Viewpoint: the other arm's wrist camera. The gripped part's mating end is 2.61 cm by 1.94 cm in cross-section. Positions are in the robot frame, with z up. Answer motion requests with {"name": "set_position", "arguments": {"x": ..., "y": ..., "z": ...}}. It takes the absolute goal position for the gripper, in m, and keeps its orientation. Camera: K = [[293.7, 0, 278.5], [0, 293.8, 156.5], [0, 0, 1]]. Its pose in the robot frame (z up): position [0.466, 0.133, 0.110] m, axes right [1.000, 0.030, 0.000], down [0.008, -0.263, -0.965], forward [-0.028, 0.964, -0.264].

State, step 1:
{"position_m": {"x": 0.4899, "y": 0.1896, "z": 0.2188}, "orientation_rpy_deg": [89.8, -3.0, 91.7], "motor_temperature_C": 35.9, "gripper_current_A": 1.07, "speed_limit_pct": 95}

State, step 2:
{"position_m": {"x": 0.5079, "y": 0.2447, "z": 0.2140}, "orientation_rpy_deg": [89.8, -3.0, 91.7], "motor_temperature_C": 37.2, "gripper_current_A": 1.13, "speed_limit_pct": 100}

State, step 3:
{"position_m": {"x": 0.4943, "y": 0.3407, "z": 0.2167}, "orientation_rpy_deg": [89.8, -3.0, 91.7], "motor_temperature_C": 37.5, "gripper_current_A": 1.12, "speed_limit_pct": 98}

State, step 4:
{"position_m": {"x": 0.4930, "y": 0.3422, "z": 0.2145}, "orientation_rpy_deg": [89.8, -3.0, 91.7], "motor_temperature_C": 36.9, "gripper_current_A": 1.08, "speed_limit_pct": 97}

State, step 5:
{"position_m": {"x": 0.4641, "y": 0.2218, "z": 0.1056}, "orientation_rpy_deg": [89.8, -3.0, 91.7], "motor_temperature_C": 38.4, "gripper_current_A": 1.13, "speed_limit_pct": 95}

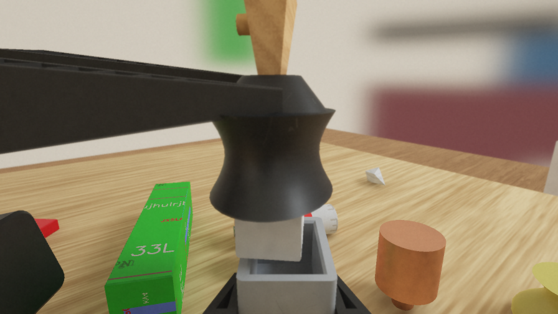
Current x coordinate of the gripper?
0.4641

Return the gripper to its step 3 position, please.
{"name": "set_position", "arguments": {"x": 0.4943, "y": 0.3407, "z": 0.2167}}

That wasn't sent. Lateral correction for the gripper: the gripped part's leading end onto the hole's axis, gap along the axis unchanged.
{"name": "set_position", "arguments": {"x": 0.4681, "y": 0.2220, "z": 0.1056}}

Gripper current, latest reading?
1.13 A
